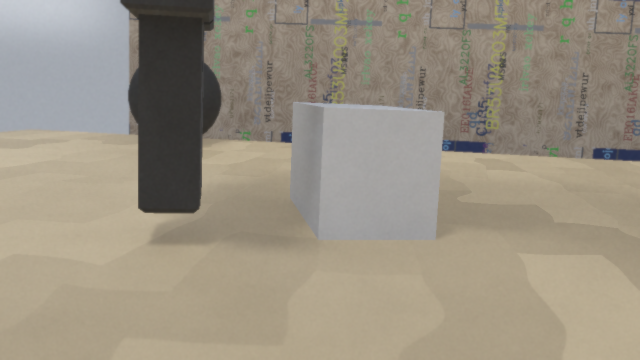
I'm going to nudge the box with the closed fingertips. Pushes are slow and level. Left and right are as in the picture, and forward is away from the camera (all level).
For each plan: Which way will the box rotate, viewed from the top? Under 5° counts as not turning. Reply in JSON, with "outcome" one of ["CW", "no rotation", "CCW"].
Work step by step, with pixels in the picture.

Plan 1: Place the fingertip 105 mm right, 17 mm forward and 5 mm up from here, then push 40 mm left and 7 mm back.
Center of mass: [354, 161]
Path: [532, 194] to [404, 192]
Looking along the push, its line passes 32 mm left of the center of mass.
Pushing on the left turns it clockwise.
Answer: {"outcome": "CW"}
